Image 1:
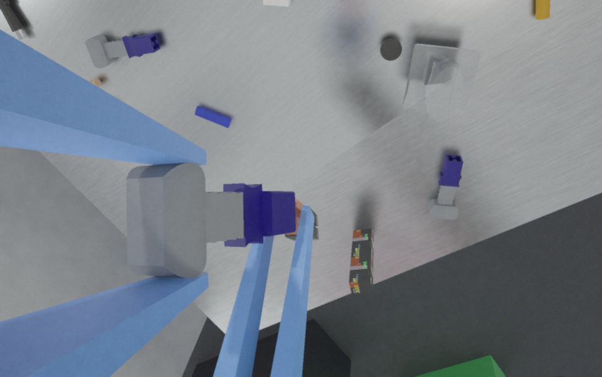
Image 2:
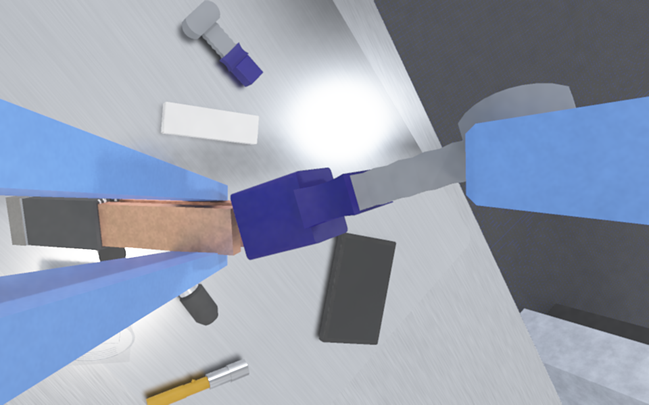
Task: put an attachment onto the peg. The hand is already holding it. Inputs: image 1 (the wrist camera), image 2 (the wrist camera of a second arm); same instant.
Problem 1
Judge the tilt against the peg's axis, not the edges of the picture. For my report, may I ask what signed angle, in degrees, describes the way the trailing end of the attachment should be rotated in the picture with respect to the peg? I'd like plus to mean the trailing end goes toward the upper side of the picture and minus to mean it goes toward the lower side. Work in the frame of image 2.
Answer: -15°
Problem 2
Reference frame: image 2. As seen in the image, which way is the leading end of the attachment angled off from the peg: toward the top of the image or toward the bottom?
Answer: bottom
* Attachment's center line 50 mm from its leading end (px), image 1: (202, 217)
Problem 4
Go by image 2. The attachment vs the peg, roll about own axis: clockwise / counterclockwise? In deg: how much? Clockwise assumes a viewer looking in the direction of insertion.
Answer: Clockwise, 4 degrees
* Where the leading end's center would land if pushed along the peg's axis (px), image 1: (279, 213)
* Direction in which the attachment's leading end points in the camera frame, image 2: [-0.83, 0.25, 0.50]
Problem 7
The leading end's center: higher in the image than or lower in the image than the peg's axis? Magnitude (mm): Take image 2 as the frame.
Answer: Higher, 1.4 mm
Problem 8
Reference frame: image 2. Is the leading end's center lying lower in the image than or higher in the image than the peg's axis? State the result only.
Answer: Higher
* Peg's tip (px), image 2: (243, 227)
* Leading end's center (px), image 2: (258, 222)
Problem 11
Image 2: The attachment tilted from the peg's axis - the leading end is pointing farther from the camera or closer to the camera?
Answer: Farther
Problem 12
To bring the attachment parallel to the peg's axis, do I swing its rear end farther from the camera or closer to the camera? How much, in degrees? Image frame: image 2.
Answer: Farther, 12 degrees
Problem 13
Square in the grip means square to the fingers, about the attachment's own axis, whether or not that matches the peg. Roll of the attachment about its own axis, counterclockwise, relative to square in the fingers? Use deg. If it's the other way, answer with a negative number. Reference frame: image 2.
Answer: 0
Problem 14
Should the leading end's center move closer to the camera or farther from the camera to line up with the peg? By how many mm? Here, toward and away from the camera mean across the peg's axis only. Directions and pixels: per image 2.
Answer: Farther, 0.4 mm
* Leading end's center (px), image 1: (277, 212)
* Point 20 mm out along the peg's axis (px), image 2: (316, 230)
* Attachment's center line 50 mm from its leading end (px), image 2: (447, 166)
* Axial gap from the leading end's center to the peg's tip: 4.3 mm
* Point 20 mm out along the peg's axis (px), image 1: (273, 206)
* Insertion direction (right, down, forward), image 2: [-0.94, -0.03, 0.35]
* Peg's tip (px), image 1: (283, 212)
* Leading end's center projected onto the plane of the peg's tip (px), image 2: (243, 221)
